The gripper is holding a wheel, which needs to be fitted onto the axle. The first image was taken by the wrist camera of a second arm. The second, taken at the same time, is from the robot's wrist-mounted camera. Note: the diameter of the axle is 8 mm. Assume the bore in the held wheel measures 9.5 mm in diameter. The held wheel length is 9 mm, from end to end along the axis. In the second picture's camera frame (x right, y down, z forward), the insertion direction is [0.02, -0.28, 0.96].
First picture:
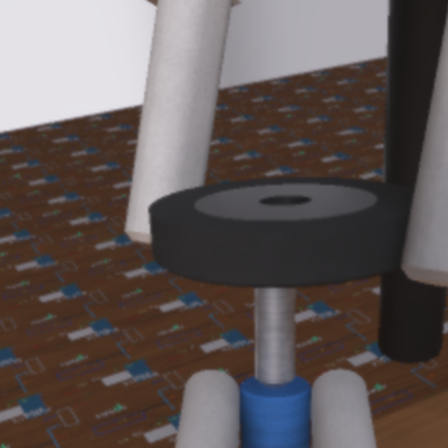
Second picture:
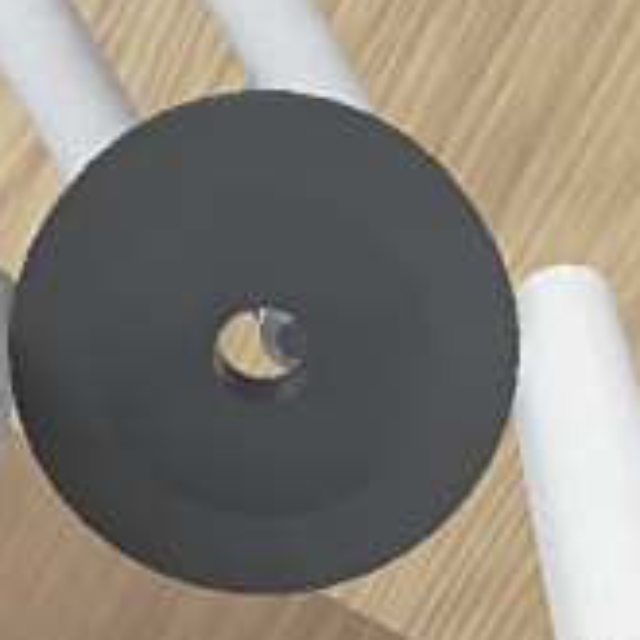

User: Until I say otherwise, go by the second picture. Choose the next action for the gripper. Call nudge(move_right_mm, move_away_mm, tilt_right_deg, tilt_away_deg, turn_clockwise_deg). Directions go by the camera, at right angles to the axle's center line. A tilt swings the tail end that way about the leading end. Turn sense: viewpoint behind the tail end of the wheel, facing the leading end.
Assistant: nudge(3.5, 1.6, 0, 3, 0)
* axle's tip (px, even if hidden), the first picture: [274, 259]
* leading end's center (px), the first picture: [286, 249]
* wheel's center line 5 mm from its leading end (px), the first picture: [285, 223]
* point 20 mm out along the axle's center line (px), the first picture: [274, 151]
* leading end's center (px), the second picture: [263, 332]
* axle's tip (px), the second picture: [297, 339]
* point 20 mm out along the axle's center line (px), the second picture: [300, 406]
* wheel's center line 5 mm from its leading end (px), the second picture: [263, 345]
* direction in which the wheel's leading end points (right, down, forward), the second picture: [0.02, -0.23, 0.97]
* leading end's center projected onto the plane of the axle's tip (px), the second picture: [263, 324]
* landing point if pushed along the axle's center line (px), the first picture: [286, 263]
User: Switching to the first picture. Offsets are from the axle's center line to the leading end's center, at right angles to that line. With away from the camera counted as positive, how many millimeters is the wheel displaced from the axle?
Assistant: -3.2 mm
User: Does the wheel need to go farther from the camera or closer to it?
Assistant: Farther from the camera, by 3.2 mm.
